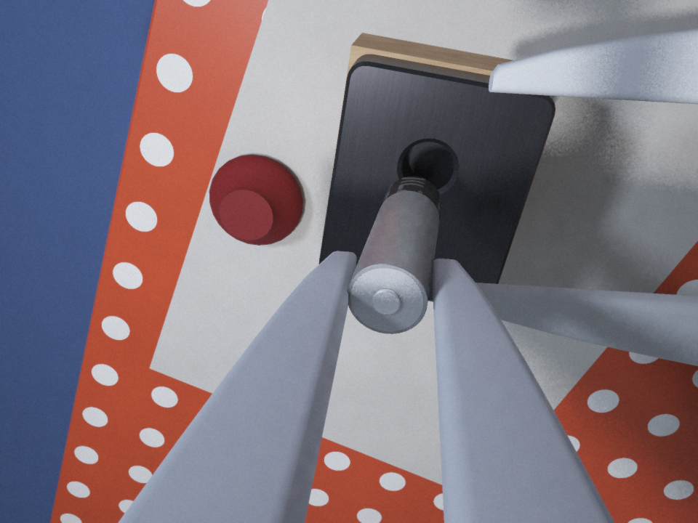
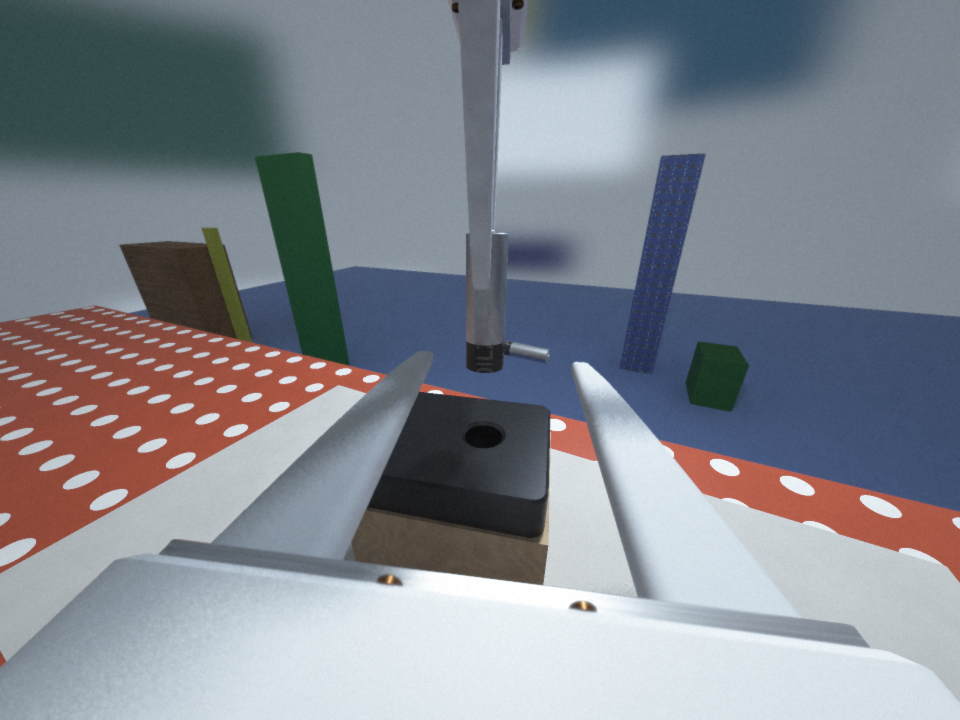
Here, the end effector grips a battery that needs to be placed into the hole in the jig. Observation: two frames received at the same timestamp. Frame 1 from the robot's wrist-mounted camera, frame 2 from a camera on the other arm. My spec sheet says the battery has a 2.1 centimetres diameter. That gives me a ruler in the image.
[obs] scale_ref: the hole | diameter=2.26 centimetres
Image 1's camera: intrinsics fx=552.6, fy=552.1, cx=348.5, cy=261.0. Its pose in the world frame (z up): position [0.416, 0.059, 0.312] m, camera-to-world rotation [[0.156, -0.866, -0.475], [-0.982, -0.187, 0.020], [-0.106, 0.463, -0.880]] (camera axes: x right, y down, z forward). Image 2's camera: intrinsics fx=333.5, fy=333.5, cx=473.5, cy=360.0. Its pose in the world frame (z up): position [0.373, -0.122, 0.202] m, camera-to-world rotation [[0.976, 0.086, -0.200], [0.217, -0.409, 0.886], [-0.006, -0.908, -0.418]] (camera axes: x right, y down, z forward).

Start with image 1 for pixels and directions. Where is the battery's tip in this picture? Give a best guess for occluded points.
(412, 203)

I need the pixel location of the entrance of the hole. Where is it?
(427, 168)

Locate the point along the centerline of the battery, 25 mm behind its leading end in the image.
(405, 230)

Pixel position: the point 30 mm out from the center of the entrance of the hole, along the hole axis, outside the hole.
(429, 193)

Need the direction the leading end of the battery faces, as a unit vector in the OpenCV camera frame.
[0.20, -0.45, 0.87]

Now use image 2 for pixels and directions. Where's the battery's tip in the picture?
(484, 366)

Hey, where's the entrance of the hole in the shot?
(483, 433)

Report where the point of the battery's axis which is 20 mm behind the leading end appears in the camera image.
(485, 332)

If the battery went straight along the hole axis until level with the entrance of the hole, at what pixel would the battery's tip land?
(484, 427)

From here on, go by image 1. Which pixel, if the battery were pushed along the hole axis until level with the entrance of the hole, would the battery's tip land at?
(413, 168)

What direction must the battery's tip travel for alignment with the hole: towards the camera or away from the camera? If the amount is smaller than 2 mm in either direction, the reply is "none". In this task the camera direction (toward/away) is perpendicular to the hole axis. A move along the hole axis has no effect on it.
none

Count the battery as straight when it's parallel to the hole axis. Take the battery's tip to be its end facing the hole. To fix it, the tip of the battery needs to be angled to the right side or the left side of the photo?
It needs to be angled to the left side.

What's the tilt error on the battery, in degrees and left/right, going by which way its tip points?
5° right

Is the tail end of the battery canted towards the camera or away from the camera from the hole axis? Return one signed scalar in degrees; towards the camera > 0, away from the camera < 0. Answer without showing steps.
1

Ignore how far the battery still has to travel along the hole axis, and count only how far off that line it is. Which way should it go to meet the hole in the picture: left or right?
Right

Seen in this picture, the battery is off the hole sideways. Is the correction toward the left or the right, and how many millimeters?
Toward the right, 6.2 mm

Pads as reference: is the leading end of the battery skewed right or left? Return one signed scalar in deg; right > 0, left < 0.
5
